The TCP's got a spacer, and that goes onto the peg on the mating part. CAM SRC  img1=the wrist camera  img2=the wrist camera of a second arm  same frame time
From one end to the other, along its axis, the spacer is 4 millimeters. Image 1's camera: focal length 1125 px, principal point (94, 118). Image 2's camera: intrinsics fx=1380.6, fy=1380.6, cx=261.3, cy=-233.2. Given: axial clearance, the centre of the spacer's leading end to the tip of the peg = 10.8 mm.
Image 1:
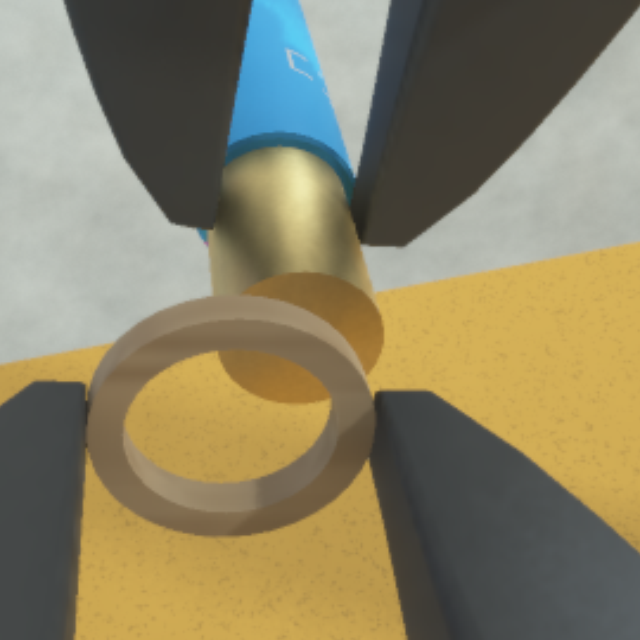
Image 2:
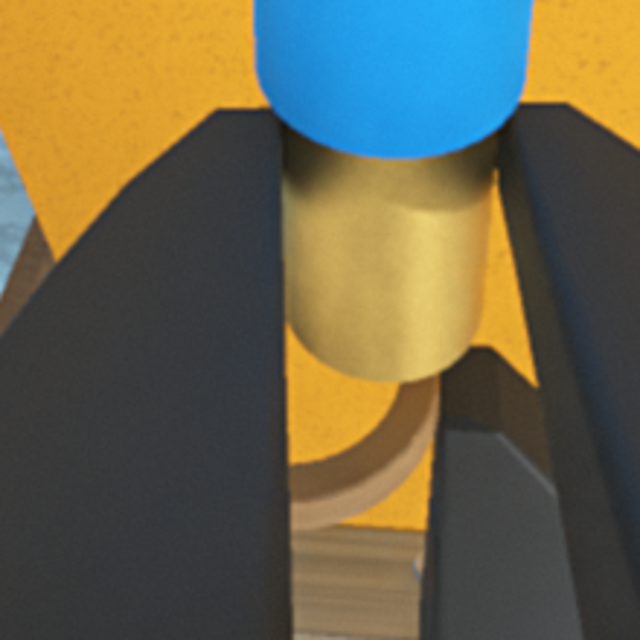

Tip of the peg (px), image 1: (299, 340)
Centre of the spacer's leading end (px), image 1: (226, 406)
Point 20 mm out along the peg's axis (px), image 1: (323, 469)
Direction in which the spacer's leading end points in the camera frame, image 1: [0.00, -0.47, 0.88]
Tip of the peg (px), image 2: (382, 294)
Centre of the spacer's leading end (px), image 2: (289, 359)
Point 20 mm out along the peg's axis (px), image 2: (378, 428)
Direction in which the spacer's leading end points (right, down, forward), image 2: [-0.07, -0.87, -0.49]
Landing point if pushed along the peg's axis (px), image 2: (288, 285)
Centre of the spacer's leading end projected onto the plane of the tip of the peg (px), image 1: (220, 341)
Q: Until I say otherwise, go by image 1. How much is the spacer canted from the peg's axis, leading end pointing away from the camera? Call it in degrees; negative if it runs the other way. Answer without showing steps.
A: -1
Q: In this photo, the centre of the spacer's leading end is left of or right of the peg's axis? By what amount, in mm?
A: 9.0 mm left
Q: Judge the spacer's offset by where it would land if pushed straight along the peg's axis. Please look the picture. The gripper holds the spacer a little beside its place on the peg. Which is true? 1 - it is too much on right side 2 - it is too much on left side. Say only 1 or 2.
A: 2
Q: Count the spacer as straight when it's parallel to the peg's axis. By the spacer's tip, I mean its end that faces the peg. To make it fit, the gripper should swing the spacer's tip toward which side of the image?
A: Right
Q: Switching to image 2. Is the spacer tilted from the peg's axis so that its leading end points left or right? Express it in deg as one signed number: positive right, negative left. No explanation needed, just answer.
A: -3
